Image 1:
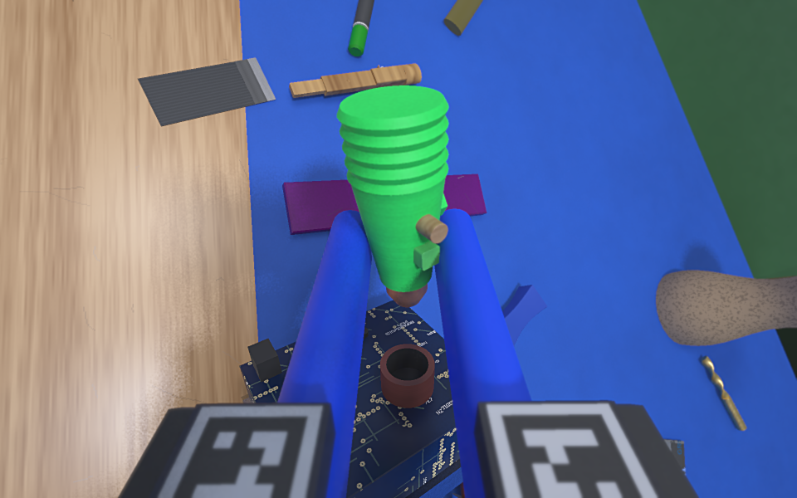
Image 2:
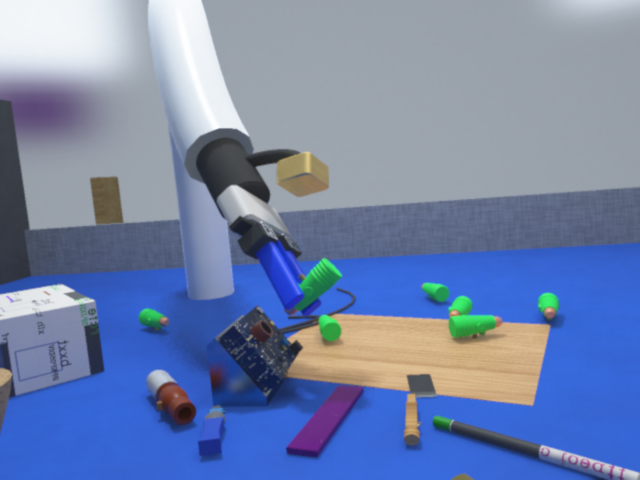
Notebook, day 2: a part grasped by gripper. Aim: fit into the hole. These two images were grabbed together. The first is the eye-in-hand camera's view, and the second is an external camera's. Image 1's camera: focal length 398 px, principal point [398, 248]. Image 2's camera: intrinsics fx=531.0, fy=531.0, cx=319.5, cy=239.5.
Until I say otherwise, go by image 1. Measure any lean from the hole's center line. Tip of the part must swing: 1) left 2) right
1
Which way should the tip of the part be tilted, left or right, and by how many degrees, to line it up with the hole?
Left, 3 degrees
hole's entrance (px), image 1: [407, 363]
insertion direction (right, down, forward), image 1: [0.02, 0.85, 0.52]
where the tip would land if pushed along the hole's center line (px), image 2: [267, 329]
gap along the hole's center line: 24.4 mm
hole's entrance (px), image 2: [266, 327]
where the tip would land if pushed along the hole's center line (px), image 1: [407, 358]
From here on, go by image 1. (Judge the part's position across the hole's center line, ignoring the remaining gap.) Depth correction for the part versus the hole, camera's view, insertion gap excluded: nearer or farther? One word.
nearer
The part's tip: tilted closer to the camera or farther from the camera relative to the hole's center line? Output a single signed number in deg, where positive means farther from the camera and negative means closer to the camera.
6
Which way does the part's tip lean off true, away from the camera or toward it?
Away
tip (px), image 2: [287, 312]
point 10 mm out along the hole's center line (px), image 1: [407, 340]
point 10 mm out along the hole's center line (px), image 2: [274, 320]
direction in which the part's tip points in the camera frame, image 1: [0.07, 0.79, 0.60]
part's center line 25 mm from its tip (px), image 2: [307, 292]
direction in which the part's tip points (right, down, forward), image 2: [-0.71, 0.70, 0.12]
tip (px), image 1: [407, 297]
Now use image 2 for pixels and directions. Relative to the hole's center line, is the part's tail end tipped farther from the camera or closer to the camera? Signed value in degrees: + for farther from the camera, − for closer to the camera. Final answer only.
6
